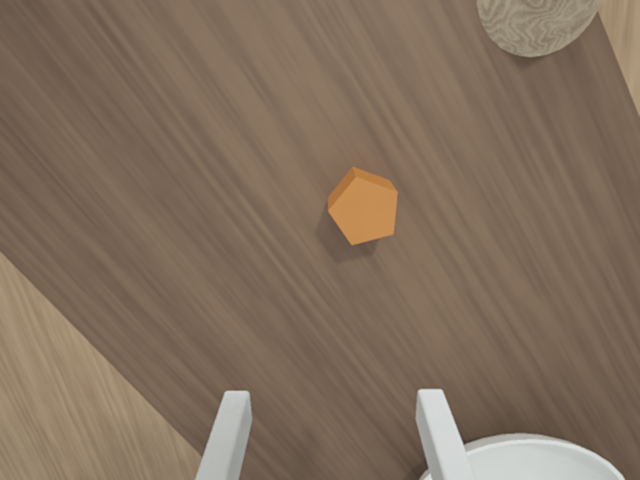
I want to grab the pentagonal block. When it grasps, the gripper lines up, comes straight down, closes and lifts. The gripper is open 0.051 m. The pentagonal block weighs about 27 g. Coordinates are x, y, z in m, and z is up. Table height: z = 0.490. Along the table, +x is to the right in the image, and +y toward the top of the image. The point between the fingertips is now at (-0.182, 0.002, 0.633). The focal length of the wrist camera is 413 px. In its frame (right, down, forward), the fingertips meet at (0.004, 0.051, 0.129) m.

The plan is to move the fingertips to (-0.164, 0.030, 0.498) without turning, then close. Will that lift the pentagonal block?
Yes

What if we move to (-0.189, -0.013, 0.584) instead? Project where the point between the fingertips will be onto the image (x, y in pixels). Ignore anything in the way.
(313, 348)

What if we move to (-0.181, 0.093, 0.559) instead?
(336, 91)

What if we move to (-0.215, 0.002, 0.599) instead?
(247, 338)

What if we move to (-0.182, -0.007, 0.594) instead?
(331, 350)

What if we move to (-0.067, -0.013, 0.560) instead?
(566, 323)

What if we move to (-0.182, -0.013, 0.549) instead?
(330, 309)
